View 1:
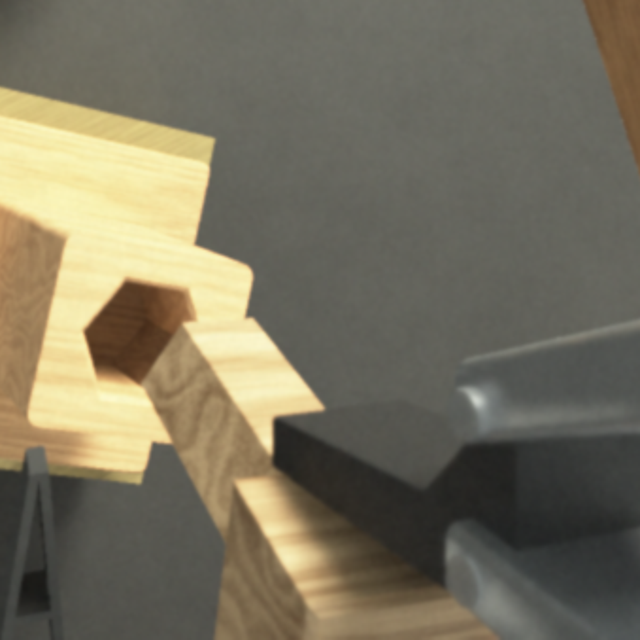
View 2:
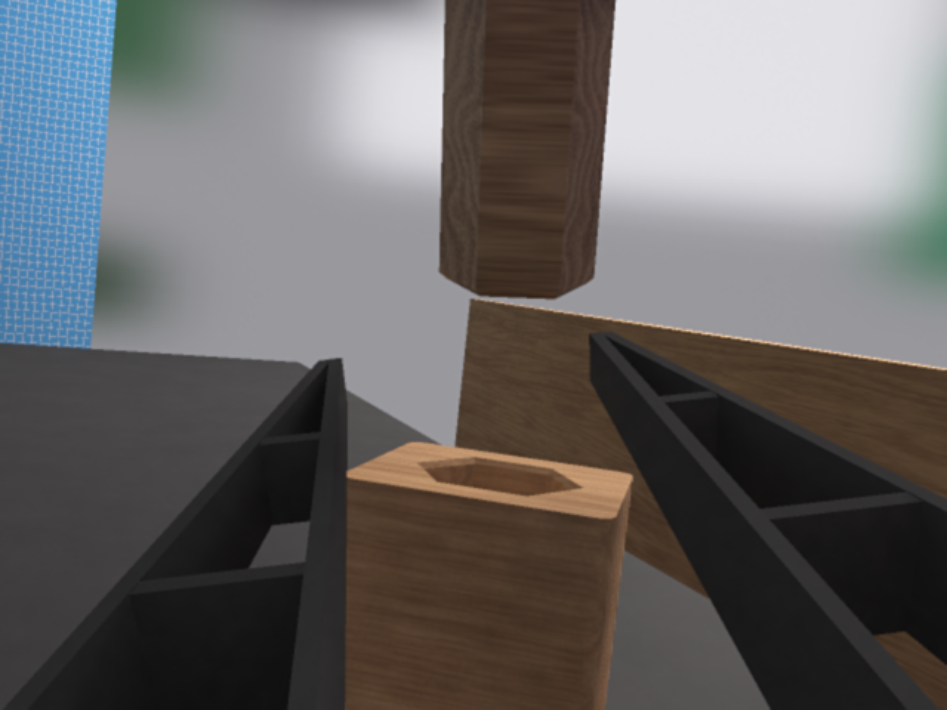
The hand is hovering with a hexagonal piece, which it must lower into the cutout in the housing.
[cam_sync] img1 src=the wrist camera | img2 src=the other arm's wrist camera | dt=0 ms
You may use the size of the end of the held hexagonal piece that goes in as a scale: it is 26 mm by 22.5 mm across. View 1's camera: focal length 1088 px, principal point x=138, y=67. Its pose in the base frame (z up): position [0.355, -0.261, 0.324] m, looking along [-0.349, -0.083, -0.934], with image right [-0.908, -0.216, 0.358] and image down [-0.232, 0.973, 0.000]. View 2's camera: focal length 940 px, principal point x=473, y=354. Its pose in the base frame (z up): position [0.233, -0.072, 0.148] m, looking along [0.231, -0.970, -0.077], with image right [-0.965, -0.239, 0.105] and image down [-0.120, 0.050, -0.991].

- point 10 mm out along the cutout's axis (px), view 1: x=163, y=354
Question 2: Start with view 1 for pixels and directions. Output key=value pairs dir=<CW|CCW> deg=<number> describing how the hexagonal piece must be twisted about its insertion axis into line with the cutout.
dir=CW deg=13.4
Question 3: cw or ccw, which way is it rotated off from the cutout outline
ccw
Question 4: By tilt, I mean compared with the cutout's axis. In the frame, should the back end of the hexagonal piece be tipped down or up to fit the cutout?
up
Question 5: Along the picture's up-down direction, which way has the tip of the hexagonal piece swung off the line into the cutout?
Upward
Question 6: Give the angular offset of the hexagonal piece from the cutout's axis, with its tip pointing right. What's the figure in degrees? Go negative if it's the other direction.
3.8
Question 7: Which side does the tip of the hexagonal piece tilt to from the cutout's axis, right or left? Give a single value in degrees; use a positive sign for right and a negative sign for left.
3.8
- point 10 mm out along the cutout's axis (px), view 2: x=504, y=416
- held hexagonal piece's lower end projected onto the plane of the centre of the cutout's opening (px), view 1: x=142, y=333
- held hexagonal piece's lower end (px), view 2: x=516, y=281
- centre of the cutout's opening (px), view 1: x=144, y=342
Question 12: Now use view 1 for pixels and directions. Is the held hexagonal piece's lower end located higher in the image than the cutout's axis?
yes
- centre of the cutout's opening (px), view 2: x=498, y=474
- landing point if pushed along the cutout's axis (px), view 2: x=495, y=472
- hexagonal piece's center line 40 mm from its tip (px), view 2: x=528, y=29
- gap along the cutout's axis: 32.7 mm
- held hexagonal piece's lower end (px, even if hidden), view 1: x=209, y=375
